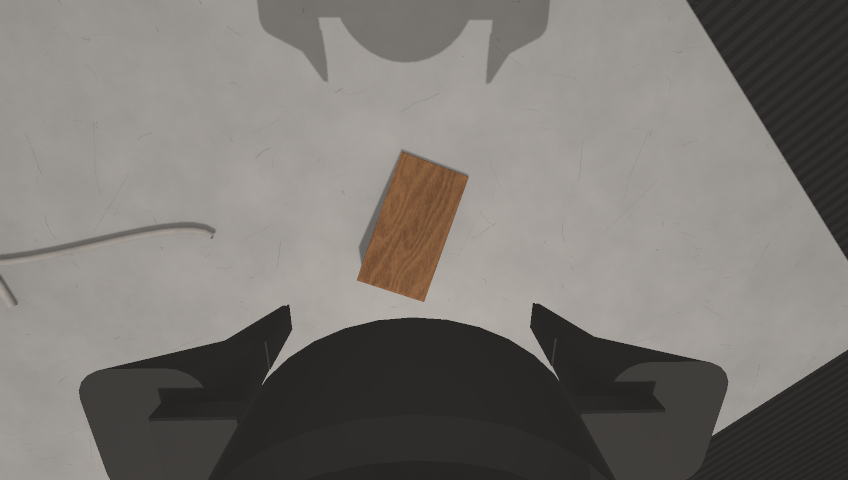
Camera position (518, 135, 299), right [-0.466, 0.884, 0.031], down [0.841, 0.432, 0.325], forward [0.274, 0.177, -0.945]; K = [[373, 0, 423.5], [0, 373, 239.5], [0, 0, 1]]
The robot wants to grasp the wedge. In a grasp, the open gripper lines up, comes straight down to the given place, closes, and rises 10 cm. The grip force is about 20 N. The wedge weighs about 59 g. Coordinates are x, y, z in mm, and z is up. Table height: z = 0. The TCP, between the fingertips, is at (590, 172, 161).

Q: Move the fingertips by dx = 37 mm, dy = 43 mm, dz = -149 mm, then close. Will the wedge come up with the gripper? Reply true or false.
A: false

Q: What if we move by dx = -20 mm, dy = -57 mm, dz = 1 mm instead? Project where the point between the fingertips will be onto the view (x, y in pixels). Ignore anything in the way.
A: (301, 216)

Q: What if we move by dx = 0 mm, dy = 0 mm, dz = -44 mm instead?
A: (412, 273)

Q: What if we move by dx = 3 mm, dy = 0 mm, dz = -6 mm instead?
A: (409, 313)

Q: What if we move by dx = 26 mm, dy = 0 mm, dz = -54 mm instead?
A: (391, 303)
